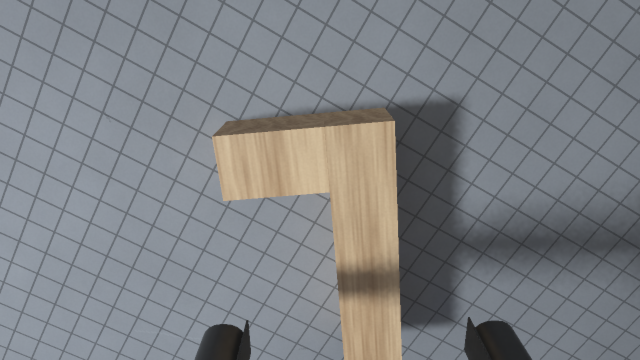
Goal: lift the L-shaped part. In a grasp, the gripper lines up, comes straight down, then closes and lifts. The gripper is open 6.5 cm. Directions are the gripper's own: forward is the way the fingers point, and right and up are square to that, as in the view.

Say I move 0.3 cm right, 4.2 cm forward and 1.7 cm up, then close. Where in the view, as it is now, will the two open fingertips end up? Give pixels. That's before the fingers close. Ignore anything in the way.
(270, 223) and (442, 221)

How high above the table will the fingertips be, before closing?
0.7 cm

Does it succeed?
Yes
